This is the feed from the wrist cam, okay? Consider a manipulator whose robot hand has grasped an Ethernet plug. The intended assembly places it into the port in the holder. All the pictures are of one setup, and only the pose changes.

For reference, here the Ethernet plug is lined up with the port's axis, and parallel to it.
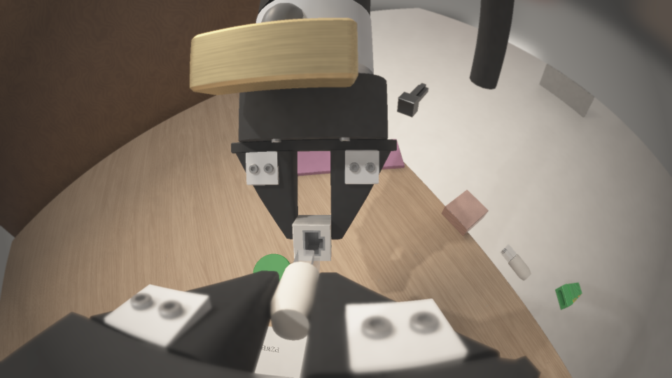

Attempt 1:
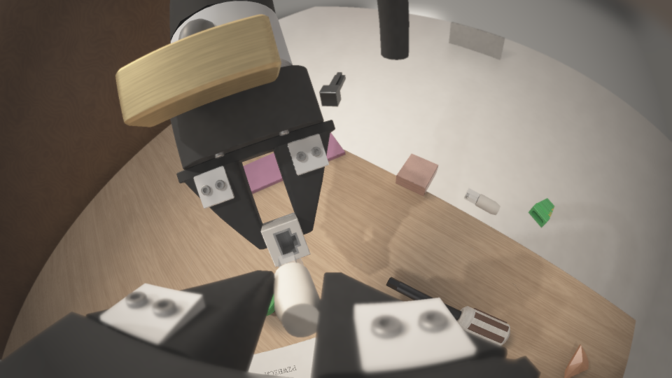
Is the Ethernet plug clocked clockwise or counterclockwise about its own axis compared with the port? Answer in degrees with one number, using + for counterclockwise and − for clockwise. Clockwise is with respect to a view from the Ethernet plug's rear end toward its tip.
-0.6

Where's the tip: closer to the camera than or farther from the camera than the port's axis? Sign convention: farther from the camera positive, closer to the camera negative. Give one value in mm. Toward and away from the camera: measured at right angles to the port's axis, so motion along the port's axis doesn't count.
4.2

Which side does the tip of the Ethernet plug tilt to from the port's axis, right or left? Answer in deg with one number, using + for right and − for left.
0.0

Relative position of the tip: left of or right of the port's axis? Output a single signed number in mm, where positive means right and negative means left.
0.0
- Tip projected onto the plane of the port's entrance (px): (287, 251)

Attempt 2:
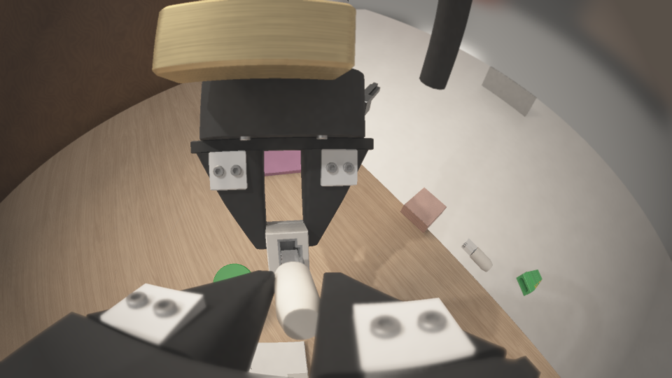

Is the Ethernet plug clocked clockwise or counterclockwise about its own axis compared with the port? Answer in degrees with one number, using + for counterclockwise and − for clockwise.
0.0

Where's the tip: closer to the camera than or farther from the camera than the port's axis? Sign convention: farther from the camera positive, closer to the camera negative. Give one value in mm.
0.0

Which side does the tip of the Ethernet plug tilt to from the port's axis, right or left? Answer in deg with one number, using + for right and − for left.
-0.1

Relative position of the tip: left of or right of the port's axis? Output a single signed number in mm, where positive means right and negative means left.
0.0
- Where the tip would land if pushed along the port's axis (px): (288, 253)

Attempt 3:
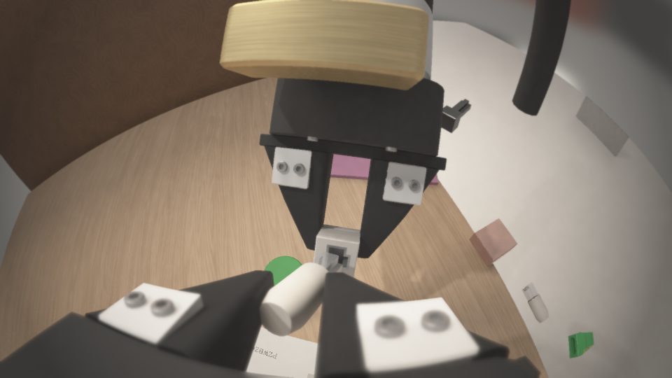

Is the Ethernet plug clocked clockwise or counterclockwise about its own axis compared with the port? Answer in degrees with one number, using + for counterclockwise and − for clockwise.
-1.3

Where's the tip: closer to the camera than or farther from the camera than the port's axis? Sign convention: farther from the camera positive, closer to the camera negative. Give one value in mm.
-1.2

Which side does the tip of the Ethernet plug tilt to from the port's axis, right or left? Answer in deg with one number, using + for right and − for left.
12.6

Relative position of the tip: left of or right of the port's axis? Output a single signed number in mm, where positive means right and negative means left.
-1.6
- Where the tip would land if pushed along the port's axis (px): (332, 257)

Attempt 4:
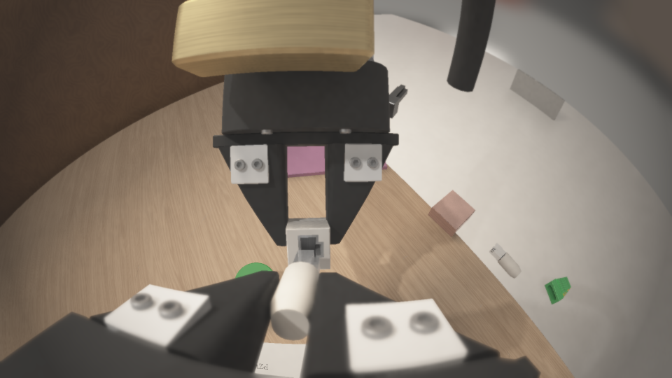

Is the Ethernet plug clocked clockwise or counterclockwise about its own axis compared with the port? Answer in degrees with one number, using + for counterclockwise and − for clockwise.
0.9

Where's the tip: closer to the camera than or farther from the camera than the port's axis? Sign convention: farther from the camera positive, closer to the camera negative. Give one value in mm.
2.7

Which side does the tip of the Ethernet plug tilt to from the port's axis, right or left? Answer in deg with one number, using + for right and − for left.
7.1

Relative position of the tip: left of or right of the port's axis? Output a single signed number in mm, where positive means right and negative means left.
-1.1
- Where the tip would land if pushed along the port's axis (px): (306, 255)
